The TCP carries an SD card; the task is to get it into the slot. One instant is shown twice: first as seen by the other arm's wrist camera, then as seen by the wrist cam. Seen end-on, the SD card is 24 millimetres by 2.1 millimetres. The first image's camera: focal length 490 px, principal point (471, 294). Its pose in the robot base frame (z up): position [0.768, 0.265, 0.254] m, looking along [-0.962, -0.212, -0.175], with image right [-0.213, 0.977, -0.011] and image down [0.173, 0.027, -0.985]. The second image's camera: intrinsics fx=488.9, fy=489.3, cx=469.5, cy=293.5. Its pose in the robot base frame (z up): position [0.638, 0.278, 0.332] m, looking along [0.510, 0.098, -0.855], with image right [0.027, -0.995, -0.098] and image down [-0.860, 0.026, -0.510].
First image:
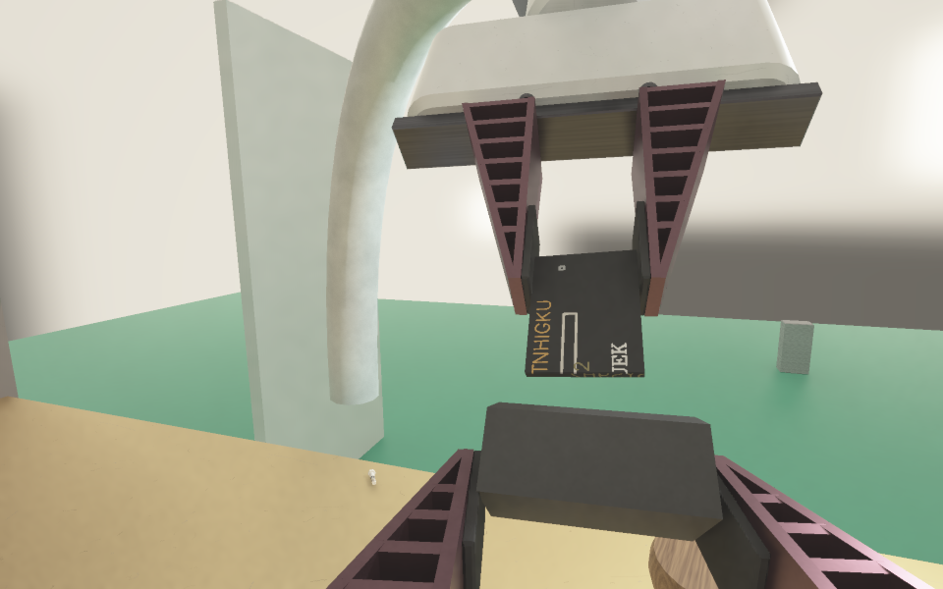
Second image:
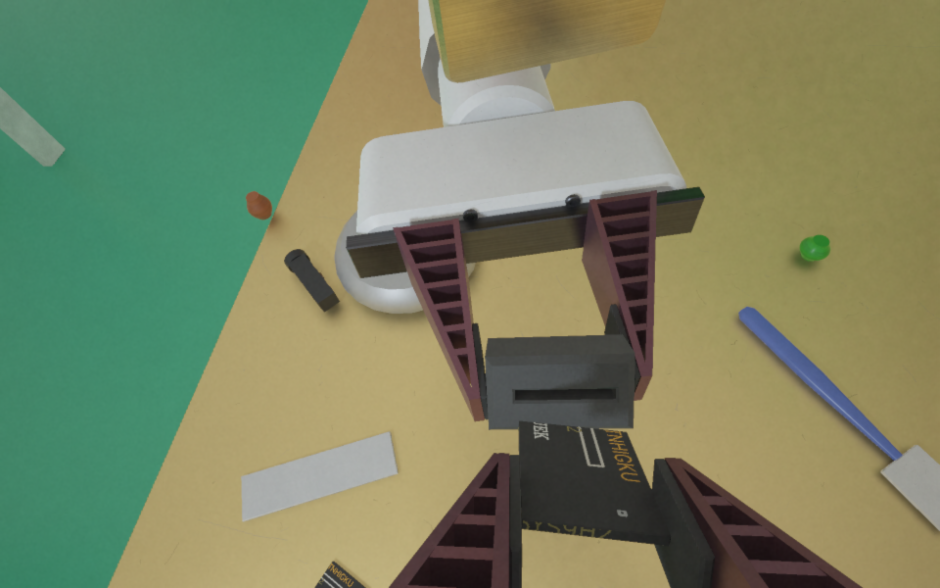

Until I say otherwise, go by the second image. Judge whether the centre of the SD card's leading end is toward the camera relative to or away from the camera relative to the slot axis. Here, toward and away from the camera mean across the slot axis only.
away
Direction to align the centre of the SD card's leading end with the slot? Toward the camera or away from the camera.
toward
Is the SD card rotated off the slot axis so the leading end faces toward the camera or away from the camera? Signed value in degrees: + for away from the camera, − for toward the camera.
-1
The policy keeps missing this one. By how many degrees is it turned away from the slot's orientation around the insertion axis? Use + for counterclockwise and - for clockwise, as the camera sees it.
-7°
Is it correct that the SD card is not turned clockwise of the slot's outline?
No
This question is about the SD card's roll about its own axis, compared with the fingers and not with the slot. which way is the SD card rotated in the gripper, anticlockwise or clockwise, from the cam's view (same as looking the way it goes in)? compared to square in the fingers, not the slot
clockwise
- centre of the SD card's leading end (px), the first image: (583, 375)
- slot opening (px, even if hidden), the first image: (584, 425)
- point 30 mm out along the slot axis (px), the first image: (585, 293)
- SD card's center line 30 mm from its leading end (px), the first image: (584, 261)
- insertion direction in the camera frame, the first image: [-0.14, 0.82, -0.55]
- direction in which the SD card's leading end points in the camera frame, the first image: [-0.14, 0.81, -0.56]
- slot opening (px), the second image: (565, 395)
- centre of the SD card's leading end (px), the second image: (571, 429)
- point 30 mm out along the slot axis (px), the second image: (581, 466)
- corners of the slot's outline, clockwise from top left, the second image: (514, 391), (616, 389), (616, 400), (515, 401)
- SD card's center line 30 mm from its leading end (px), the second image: (593, 524)
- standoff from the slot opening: 11.6 mm
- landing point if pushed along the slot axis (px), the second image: (566, 406)
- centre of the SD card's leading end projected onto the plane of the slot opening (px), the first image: (582, 430)
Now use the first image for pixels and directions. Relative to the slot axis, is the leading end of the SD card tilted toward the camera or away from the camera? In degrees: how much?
toward, 1°
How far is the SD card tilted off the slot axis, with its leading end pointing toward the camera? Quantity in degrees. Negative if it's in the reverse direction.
1
